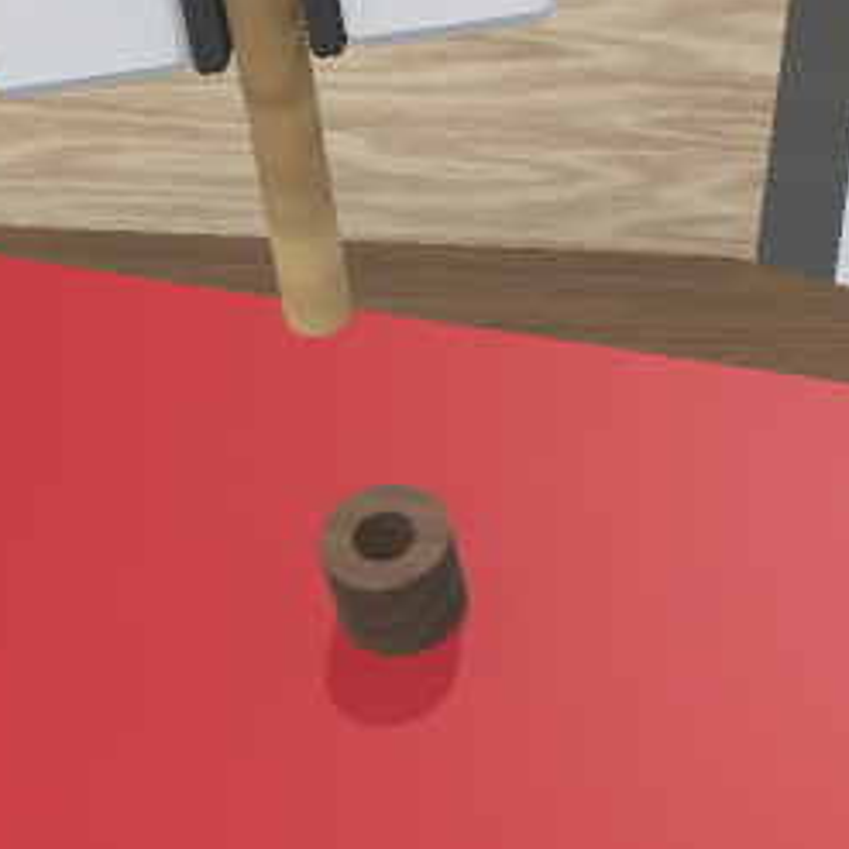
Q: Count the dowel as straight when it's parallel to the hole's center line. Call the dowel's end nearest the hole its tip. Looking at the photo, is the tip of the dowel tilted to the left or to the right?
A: To the left.

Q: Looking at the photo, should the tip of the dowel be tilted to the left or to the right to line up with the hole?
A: To the right.

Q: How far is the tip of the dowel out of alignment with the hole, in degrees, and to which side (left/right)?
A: 4 degrees, left

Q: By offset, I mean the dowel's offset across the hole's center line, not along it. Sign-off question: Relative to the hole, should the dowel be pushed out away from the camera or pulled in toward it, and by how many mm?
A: Out away from the camera, 3 mm

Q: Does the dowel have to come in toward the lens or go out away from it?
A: out
